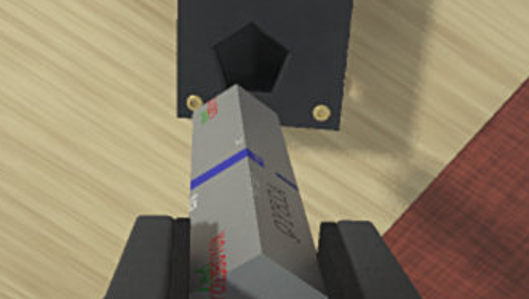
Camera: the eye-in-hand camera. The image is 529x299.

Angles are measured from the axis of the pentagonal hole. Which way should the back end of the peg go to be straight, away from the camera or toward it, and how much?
Away from the camera, 3 degrees.
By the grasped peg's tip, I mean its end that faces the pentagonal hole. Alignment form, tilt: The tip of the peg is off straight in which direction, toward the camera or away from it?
The tip is off straight by 3° away from the camera.
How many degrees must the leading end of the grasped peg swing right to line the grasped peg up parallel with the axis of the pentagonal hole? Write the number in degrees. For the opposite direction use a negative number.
9
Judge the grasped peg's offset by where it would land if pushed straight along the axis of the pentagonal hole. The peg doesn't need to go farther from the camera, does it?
No, it doesn't.
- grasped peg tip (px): (234, 125)
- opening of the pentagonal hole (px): (250, 63)
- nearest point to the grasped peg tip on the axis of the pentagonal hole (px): (235, 113)
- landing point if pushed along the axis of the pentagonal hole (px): (249, 73)
